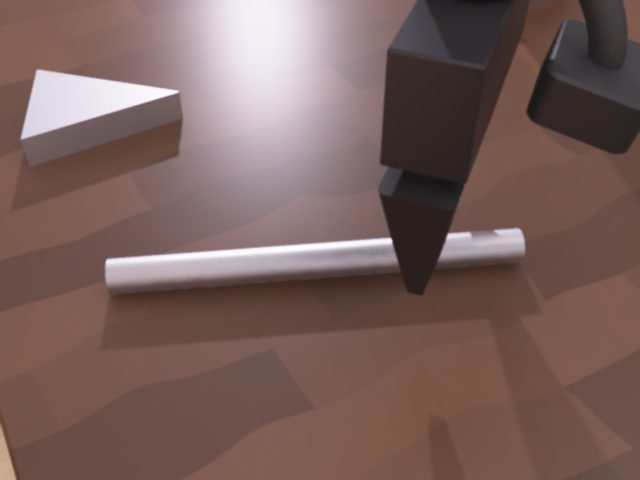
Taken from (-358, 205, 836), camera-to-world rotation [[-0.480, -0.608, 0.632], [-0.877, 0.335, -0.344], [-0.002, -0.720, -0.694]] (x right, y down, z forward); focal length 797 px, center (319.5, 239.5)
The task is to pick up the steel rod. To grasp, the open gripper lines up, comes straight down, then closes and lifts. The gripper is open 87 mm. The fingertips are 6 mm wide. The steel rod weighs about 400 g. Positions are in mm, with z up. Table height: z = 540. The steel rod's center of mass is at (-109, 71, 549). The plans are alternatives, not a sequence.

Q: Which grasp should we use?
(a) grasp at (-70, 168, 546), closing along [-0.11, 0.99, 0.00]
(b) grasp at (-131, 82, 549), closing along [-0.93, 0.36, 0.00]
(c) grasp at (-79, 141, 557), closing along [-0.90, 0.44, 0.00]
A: (b)

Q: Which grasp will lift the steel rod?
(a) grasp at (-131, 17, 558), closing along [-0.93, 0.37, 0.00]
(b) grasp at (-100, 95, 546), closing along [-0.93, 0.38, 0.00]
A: (b)

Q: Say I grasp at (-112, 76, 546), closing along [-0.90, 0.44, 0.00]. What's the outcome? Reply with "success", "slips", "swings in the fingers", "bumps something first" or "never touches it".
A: success
